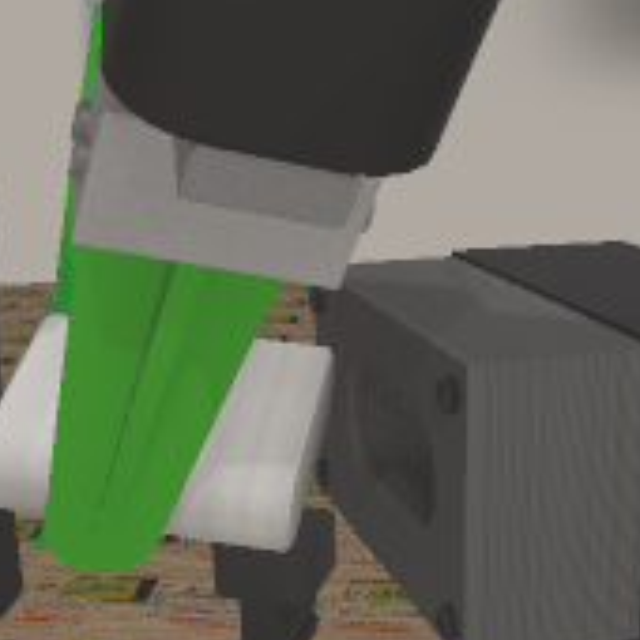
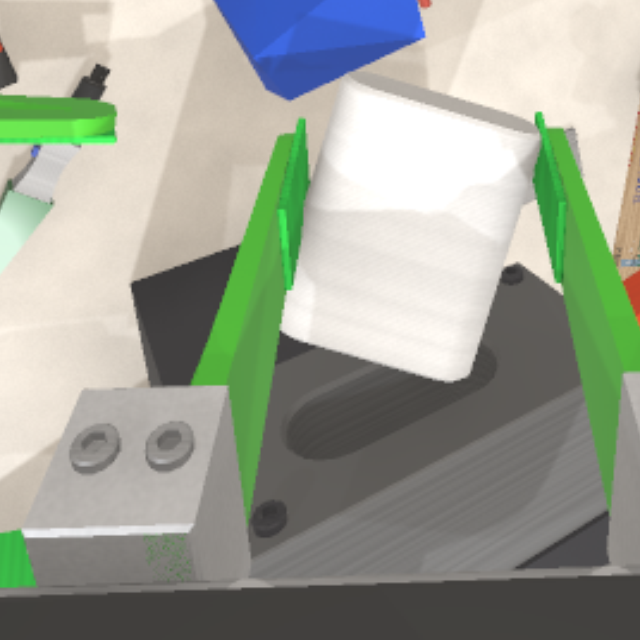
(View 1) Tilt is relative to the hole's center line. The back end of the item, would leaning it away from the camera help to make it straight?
No
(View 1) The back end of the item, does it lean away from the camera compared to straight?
Yes
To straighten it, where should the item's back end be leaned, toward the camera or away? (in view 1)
It should be leaned toward the camera.
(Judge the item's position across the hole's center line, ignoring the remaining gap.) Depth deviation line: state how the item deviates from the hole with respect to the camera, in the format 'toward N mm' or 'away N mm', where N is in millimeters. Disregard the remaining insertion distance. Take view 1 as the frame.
toward 5 mm
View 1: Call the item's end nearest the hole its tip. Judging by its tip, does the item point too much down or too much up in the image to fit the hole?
down
